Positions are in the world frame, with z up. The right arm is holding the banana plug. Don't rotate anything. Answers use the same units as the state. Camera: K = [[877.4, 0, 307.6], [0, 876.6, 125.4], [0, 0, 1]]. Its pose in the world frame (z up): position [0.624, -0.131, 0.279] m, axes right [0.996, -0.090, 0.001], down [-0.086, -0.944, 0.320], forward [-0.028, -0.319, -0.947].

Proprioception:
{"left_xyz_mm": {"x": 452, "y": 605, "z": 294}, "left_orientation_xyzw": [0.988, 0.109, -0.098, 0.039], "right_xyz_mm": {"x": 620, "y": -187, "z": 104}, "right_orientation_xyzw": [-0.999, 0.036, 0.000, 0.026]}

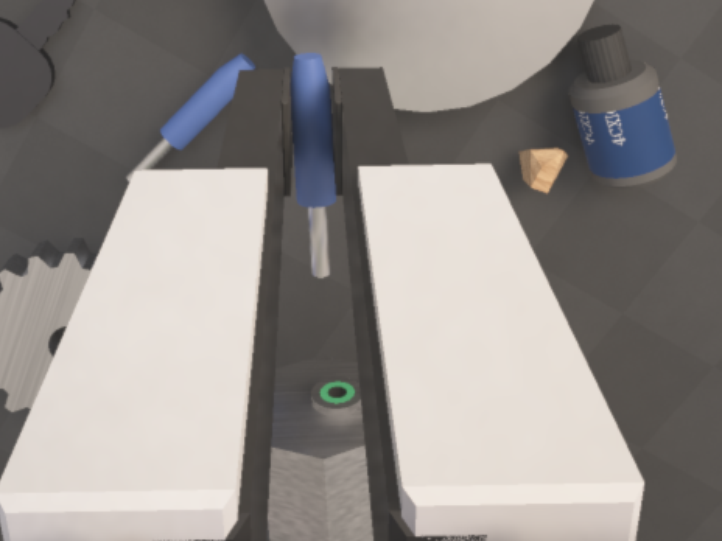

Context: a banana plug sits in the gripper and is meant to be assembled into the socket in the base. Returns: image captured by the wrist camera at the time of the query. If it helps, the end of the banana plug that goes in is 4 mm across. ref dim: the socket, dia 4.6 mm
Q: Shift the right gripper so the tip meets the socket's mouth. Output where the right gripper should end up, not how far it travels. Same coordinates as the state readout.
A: {"x": 621, "y": -218, "z": 104}
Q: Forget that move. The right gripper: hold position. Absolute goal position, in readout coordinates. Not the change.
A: {"x": 620, "y": -187, "z": 104}
